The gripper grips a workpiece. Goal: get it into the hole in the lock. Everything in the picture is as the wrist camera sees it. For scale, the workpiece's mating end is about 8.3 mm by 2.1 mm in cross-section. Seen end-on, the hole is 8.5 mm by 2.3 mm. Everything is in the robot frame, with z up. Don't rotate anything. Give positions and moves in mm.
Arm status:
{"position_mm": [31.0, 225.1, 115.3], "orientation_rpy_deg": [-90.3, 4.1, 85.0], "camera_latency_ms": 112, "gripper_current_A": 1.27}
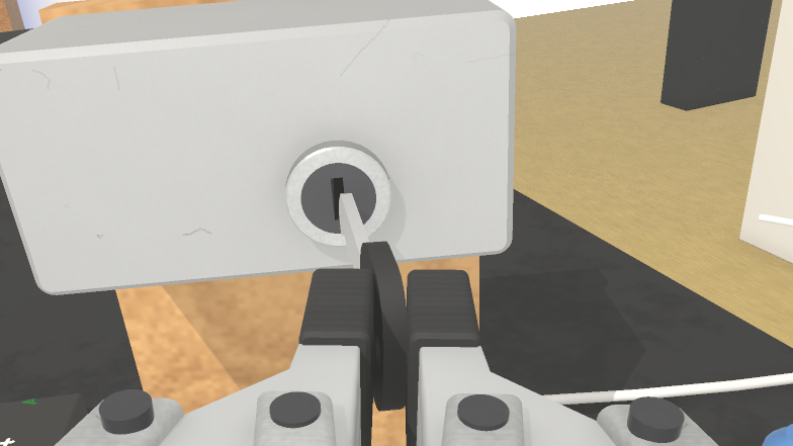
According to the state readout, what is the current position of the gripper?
[31.0, 225.1, 115.3]
